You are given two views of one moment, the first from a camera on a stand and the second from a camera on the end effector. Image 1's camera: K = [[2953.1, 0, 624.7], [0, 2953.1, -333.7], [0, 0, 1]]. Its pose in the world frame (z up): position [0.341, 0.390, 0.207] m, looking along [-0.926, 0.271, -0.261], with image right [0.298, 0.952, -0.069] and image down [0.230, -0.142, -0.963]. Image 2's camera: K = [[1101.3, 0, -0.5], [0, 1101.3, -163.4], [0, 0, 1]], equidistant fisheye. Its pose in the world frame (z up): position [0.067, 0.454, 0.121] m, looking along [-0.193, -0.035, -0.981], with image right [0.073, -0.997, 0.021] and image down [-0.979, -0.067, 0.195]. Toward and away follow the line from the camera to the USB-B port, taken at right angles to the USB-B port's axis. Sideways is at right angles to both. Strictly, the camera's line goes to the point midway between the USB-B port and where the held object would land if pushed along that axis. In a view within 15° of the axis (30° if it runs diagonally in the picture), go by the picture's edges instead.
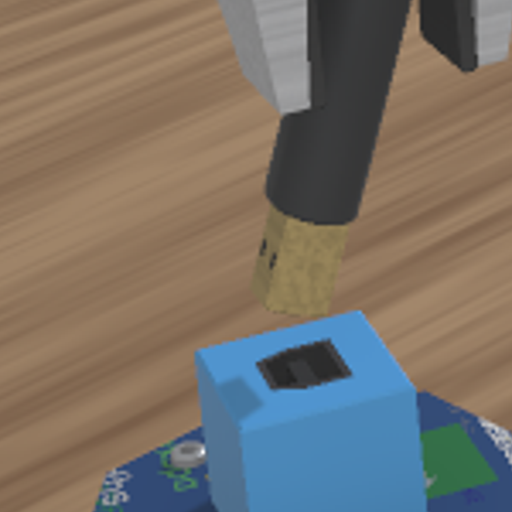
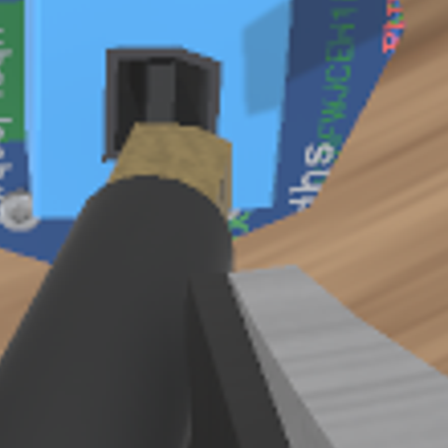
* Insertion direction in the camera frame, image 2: [-0.02, -0.19, 0.98]
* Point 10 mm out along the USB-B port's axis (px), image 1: (293, 289)
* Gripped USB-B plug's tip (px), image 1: (286, 301)
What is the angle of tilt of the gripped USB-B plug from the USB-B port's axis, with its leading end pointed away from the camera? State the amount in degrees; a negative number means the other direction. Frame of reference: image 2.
8
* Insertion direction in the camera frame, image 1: [0.07, 0.96, 0.26]
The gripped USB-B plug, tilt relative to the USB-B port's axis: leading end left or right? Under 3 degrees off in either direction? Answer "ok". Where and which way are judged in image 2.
Right
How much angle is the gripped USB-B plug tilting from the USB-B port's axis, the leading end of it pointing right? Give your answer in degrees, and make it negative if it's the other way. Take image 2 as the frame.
18
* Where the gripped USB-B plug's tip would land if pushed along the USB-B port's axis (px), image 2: (168, 128)
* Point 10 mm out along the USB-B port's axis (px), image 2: (184, 161)
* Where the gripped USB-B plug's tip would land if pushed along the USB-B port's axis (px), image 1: (292, 360)
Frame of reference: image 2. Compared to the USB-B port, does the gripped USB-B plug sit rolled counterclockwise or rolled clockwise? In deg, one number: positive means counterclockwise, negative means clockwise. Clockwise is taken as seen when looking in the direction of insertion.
3
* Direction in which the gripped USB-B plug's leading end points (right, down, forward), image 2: [0.31, -0.17, 0.93]
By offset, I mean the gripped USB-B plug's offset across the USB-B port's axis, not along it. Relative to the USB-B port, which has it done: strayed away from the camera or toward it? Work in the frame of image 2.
away
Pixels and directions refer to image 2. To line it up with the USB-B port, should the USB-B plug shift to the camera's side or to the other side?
the camera's side
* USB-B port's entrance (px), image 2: (162, 104)
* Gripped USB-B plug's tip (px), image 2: (184, 171)
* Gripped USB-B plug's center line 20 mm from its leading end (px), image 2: (129, 318)
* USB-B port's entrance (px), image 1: (302, 367)
